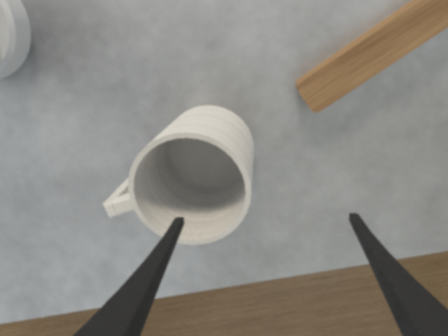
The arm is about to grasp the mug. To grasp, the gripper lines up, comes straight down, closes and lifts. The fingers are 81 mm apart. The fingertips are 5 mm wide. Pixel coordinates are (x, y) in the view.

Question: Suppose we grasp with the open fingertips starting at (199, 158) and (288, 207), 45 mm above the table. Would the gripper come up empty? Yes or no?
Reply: No
